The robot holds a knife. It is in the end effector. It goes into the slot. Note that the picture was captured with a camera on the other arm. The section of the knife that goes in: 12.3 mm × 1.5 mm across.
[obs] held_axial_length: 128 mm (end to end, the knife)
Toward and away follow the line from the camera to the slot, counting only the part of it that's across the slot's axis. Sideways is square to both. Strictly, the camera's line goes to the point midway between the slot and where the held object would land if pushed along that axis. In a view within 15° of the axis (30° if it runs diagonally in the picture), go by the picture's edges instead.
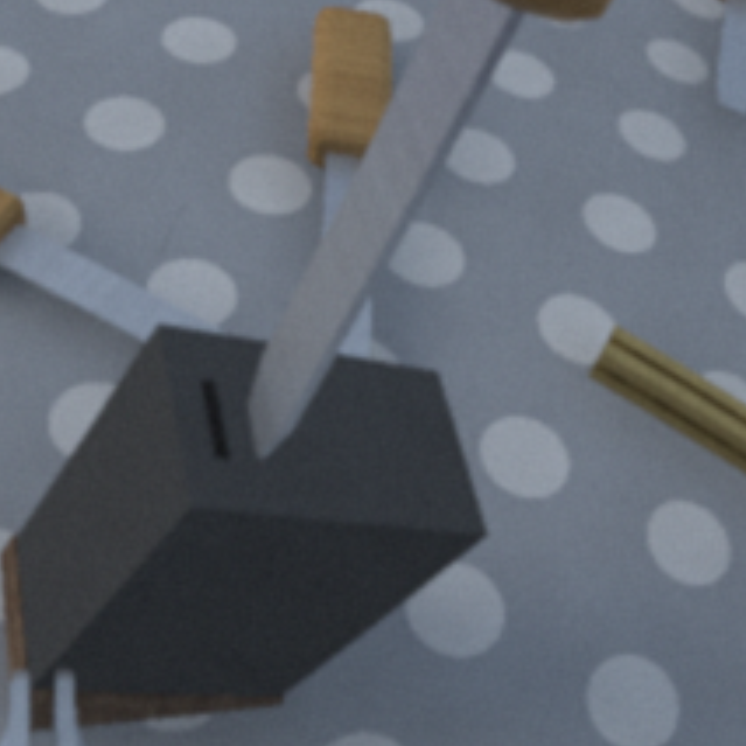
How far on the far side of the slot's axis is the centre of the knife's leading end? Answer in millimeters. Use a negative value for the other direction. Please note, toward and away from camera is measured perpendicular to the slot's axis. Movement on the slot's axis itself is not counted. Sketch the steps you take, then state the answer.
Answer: Tip at (255, 431), slot at (215, 418)
Gap along the axis ≈ 9.8 mm
Pushed straight in, it lands at (221, 470)
Its miss has a component of 35.7 px toward the camera
Scale that way ≈ 5.31 px/mm
Offset = 35.7 / 5.31 = 6.7 mm
So: -6.7
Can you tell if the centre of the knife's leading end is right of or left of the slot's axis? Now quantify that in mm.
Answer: Right, 5.2 mm
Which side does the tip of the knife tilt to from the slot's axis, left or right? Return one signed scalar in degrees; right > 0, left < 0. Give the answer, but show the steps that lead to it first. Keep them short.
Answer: Tip at (255, 431)
50 mm back along its center line: (417, 130)
If it were straight, that would be at (477, 164)
The difference has a component of 68.1 px left
At about 9.95 px/mm, that's 68.1 / 9.95 = 6.8 mm
Its back end leans asin(6.8 / 50) = 8° that way, so its tip points right
So: 8
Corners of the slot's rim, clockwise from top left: (199, 378), (215, 381), (231, 460), (215, 458)
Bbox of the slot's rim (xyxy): [199, 378, 231, 460]
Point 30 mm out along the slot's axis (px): (322, 283)
